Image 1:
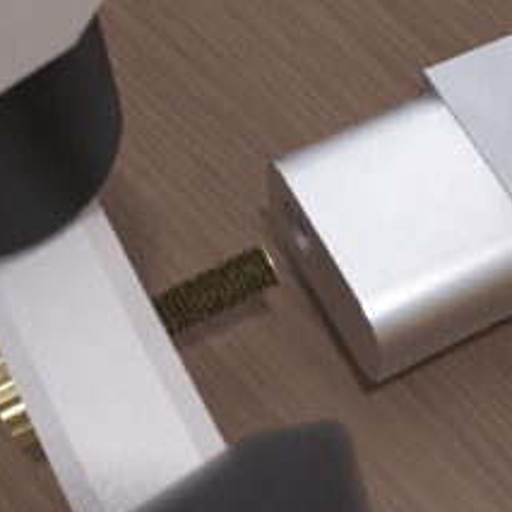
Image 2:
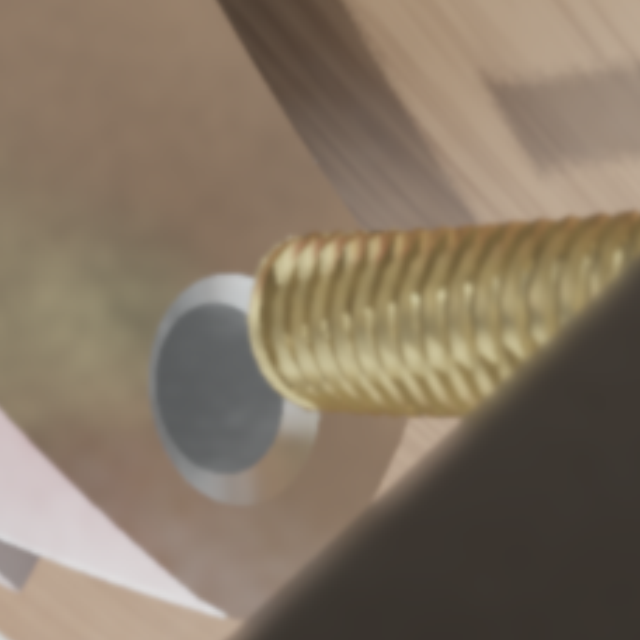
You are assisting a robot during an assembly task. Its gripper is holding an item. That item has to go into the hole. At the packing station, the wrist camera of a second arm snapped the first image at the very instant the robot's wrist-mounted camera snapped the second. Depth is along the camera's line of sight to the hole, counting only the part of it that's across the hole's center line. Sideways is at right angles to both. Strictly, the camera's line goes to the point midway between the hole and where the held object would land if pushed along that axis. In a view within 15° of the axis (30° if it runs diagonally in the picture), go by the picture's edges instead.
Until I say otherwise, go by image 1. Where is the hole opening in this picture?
(297, 227)
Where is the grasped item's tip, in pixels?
(269, 264)
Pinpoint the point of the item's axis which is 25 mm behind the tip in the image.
(176, 309)
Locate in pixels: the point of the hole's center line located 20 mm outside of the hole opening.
(223, 262)
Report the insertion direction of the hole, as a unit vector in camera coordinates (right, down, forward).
[0.87, -0.45, 0.18]
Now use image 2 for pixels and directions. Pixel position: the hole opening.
(239, 390)
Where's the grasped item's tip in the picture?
(309, 321)
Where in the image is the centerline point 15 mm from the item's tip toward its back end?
(477, 322)
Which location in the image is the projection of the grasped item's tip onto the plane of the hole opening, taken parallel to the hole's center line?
(222, 319)
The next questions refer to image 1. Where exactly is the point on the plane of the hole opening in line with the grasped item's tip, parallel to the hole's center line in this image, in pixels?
(305, 247)
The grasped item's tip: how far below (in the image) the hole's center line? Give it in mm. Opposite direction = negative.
5.2
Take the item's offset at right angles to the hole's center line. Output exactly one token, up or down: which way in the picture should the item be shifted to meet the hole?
up
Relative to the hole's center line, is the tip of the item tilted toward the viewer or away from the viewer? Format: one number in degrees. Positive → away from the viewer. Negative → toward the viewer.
0
